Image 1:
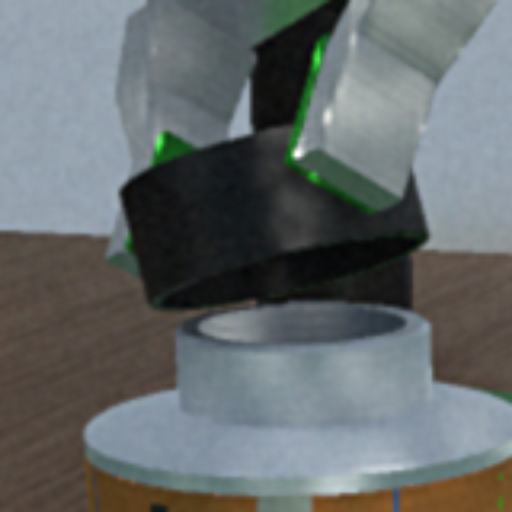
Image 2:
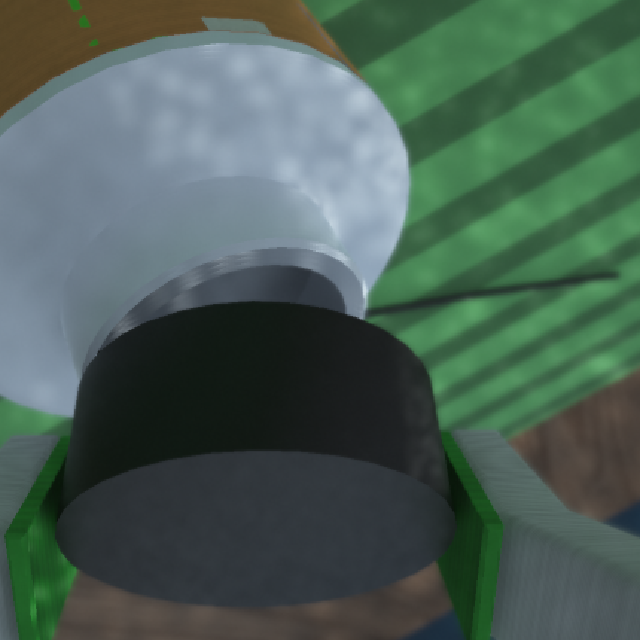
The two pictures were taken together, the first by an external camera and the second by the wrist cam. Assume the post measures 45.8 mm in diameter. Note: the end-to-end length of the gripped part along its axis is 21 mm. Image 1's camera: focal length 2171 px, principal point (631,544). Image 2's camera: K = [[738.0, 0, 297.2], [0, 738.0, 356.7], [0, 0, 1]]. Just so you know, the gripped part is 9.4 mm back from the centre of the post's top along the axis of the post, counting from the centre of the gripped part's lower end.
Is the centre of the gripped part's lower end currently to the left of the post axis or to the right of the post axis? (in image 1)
Left
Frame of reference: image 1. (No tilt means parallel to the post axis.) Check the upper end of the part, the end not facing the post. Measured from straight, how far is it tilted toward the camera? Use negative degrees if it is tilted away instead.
-17°
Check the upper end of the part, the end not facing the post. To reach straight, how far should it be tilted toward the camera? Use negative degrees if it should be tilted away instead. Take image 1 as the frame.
17°
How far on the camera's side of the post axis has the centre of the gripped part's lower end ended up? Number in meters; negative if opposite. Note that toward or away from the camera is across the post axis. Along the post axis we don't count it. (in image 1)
0.001
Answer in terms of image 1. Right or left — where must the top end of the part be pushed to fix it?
It must be pushed to the right.
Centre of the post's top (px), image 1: (303,323)
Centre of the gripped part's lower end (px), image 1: (291,273)
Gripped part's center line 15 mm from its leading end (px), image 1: (269,192)
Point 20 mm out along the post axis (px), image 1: (298,213)
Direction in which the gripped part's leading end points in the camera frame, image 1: [0.25, 0.97, 0.02]
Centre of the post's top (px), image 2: (234,356)
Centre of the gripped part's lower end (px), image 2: (258,412)
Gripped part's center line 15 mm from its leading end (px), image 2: (258,506)
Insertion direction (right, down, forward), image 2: [-0.40, -0.75, 0.53]
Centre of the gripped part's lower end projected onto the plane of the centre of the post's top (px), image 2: (235,364)
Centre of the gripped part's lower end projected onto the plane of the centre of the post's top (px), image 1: (293,325)
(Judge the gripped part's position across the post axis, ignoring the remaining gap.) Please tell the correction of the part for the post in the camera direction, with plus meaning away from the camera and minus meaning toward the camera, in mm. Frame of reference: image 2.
-2 mm
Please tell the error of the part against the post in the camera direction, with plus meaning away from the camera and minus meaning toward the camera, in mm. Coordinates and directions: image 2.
+2 mm
